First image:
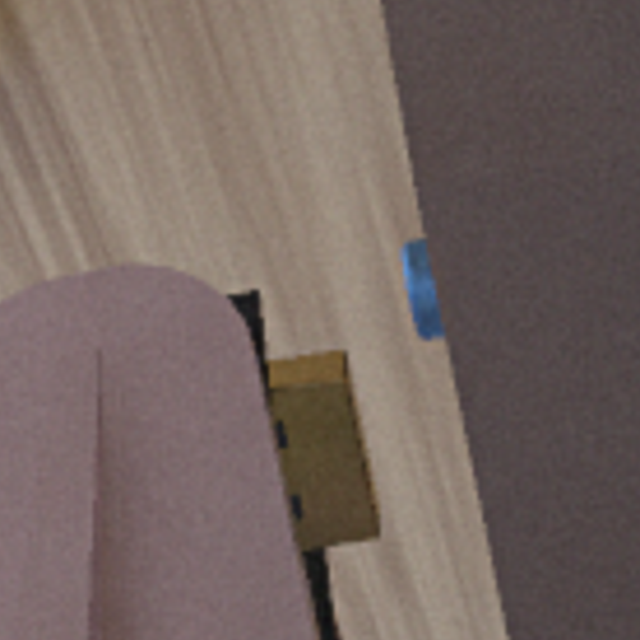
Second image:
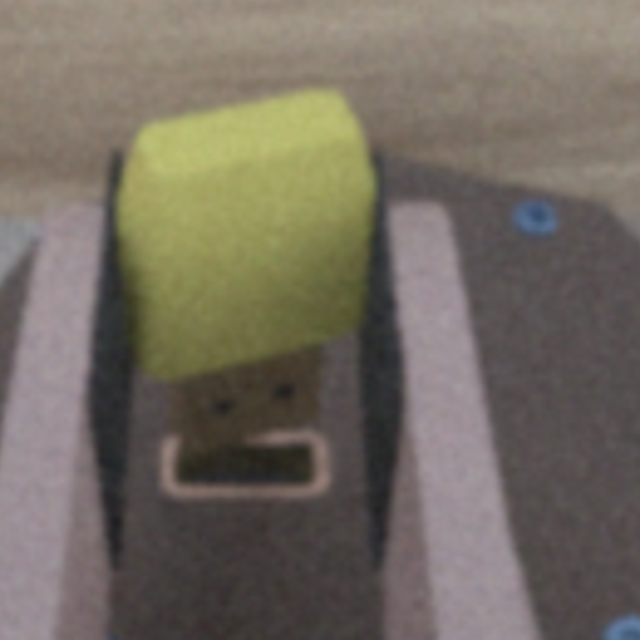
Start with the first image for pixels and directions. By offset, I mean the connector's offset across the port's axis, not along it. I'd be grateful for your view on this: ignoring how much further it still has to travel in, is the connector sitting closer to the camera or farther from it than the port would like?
closer

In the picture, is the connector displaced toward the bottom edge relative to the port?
Yes

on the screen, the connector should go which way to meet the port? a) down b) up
b

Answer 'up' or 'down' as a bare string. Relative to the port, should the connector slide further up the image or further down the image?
up
